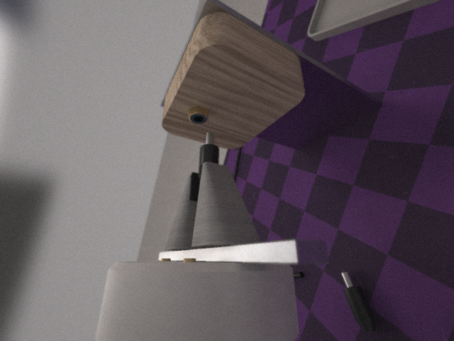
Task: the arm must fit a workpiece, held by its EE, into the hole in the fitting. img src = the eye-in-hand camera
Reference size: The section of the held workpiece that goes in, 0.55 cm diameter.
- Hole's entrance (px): (198, 119)
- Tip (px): (210, 133)
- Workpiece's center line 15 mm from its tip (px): (209, 154)
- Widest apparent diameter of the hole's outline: 10 px
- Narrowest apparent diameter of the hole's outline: 6 px
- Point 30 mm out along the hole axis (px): (195, 163)
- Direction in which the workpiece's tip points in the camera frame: [0.01, -0.92, 0.39]
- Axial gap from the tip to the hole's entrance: 8 mm
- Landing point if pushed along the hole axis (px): (210, 122)

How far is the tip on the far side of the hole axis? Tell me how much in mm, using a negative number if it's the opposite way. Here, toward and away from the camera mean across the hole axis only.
3

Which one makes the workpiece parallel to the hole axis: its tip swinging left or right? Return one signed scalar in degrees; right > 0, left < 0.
-1

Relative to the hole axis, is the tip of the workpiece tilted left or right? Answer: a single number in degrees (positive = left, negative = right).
-1

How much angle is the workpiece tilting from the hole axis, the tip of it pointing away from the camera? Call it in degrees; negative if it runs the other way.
0

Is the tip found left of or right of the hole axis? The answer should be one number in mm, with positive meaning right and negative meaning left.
8

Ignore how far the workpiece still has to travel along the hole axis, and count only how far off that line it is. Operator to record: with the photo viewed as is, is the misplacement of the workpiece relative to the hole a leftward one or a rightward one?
Rightward
